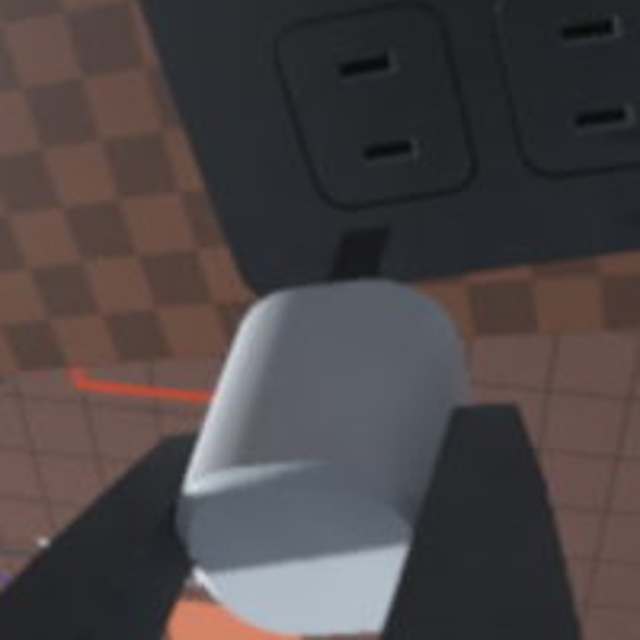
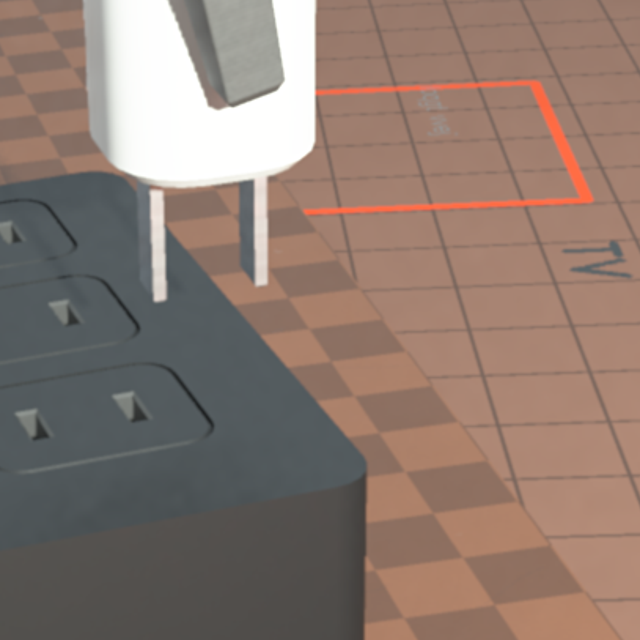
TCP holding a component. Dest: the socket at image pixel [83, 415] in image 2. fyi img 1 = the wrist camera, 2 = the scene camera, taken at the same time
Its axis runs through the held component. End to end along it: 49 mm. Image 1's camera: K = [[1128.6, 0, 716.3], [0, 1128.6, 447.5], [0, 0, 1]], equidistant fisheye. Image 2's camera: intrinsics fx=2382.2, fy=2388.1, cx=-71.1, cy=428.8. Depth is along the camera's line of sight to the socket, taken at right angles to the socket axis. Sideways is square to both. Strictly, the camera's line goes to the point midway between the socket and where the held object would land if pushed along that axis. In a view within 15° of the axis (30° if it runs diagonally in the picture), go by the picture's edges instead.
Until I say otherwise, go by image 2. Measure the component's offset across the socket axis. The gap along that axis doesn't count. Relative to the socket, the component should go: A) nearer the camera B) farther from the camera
A
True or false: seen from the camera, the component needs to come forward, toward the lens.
True
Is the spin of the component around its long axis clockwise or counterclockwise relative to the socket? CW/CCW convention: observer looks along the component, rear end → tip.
Clockwise
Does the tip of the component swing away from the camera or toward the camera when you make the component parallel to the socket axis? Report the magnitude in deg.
0 degrees
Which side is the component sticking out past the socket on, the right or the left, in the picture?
right
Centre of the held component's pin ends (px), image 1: (379, 273)
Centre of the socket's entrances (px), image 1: (376, 110)
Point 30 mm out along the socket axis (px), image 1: (331, 232)
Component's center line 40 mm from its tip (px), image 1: (324, 499)
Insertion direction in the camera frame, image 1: [-0.08, -0.69, 0.72]
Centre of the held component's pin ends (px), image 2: (203, 285)
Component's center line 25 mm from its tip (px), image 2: (199, 90)
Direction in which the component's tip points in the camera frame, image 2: [0.07, 0.88, 0.47]
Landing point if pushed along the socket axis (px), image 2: (205, 397)
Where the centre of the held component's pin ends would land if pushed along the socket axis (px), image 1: (397, 210)
